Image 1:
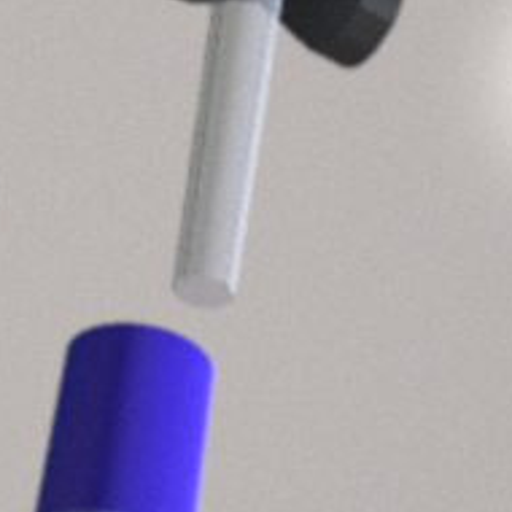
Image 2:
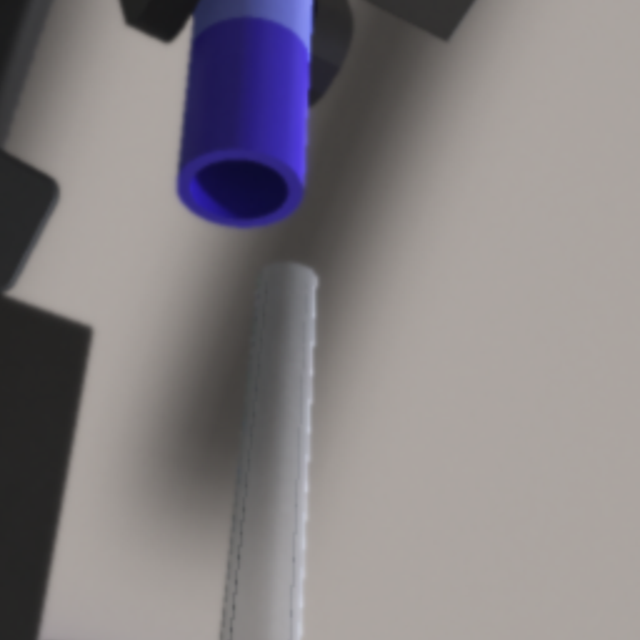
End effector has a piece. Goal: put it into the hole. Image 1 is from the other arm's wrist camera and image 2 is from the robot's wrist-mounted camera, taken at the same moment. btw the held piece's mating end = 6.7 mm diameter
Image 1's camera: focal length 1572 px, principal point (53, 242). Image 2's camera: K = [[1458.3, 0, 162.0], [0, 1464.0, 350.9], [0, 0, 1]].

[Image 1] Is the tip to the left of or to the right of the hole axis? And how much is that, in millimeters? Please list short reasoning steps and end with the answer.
Tip at (202, 292), hole at (139, 364)
Gap along the axis ≈ 9.9 mm
Pushed straight in, it lands at (189, 387)
Its miss has a component of 53.3 px to the right
Scale that way ≈ 11.95 px/mm
Offset = 53.3 / 11.95 = 4.5 mm
So: right, 4.5 mm

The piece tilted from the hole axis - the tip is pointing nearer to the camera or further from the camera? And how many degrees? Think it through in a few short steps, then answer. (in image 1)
Tip at (202, 292)
30 mm back along its center line: (241, 33)
If it were straight, that would be at (236, 45)
The difference has a component of 13.0 px nearer to the camera
At about 7.09 px/mm, that's 13.0 / 7.09 = 1.8 mm
Its rear end leans asin(1.8 / 30) = 3° that way, so its tip points further from the camera
So: further, 3°

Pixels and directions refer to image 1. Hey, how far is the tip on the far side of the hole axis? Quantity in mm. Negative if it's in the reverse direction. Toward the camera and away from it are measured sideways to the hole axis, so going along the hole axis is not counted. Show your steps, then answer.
Image 1: tip at (202, 292), hole at (139, 364)
Image 2: tip at (287, 276), hole at (239, 190)
Let g be the gap along the axis, d the offset away from image 1's camera, and s the offset to the right in image 1
s ≈ 4.5 mm
In image 1 it looks 7.2 mm out along the axis: 0.85 g - 0.52 d + 0.01 s = 7.2
In image 2 it looks 5.1 mm across the axis (right is positive): 0.45 d + 0.89 s = 5.1
Solving: g = 9.9 mm, d = 2.4 mm
So: +2.4
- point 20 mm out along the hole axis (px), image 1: (168, 178)
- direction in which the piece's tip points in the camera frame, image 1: [-0.18, 0.83, -0.53]
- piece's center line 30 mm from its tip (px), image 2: (264, 582)
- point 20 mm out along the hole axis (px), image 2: (226, 366)
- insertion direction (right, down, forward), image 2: [0.09, -0.85, 0.51]
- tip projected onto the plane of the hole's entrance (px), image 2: (291, 192)

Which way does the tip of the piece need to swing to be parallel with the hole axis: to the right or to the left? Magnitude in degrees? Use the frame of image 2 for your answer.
left, 1°

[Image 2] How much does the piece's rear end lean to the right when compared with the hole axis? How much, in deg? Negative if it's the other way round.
-1
